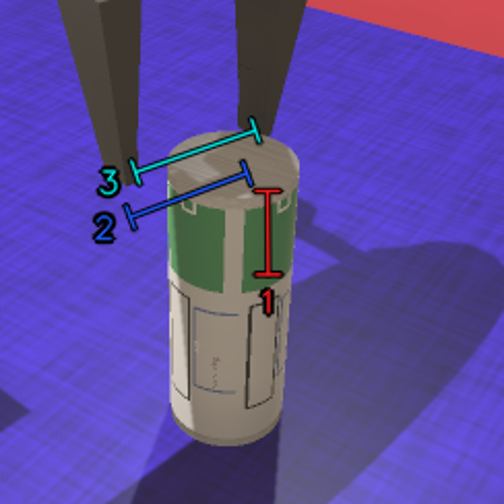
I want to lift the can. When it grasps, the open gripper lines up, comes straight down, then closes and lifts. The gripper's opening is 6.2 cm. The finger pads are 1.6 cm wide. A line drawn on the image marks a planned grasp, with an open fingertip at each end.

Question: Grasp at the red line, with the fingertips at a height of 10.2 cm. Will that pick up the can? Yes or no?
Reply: Yes
